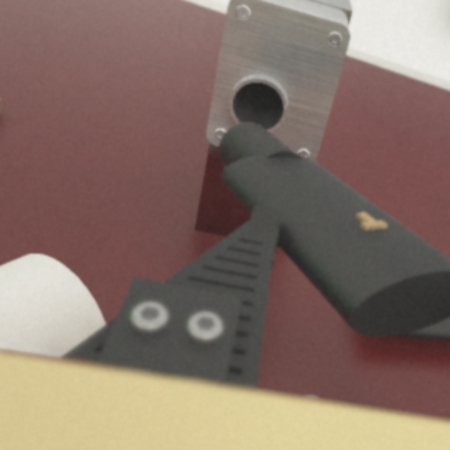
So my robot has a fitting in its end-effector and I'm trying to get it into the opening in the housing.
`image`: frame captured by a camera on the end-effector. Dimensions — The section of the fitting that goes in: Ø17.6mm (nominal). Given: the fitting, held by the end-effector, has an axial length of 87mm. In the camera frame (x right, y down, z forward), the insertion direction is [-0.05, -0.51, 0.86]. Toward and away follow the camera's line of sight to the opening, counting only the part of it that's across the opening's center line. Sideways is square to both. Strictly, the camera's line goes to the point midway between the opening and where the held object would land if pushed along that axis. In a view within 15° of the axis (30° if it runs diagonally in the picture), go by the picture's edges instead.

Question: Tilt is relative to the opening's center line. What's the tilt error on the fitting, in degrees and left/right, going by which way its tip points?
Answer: 30° left
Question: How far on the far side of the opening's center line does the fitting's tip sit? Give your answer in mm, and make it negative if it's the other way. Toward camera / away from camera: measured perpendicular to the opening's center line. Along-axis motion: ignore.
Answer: 2.0
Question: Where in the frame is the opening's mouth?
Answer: (258, 107)
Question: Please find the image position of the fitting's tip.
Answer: (243, 147)
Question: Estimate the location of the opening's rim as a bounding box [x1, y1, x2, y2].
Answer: [233, 83, 282, 129]
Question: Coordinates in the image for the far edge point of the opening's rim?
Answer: (252, 128)
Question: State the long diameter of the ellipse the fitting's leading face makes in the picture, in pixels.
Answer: 53 px
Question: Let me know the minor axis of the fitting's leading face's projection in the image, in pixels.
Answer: 45 px
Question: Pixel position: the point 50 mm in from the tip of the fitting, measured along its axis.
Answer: (327, 220)
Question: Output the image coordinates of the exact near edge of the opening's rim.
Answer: (264, 84)
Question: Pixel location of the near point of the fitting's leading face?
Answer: (248, 122)
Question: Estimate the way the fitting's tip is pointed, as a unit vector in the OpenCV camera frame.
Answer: [-0.56, -0.46, 0.69]
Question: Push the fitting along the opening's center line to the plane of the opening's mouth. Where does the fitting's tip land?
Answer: (254, 111)
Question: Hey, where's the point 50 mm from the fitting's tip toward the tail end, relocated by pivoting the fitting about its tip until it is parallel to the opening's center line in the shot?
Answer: (218, 232)
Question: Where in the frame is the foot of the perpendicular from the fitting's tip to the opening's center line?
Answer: (248, 142)
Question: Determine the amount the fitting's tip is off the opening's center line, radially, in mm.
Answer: 2.2 mm
